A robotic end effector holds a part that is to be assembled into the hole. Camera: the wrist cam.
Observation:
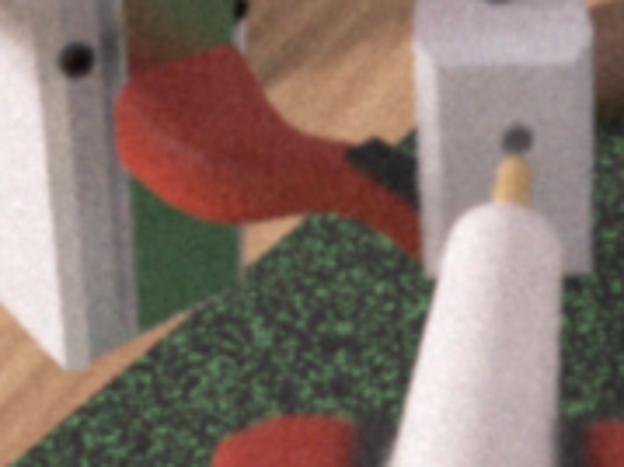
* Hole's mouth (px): (518, 142)
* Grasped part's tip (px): (518, 156)
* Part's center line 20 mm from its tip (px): (504, 252)
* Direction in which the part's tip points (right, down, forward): [0.11, -0.24, 0.96]
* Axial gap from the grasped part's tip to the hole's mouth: 3 mm
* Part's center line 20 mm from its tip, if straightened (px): (533, 286)
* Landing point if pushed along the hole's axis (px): (517, 142)
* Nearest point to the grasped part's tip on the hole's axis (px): (519, 156)

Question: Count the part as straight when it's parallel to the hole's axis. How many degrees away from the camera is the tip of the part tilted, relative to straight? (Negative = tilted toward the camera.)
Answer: 8°

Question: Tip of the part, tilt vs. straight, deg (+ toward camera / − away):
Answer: -8°

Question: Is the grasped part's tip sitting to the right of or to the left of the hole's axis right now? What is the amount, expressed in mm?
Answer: 0 mm

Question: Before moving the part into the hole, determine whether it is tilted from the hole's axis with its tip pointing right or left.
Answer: Right

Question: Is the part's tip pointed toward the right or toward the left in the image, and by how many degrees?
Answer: Toward the right, 5°
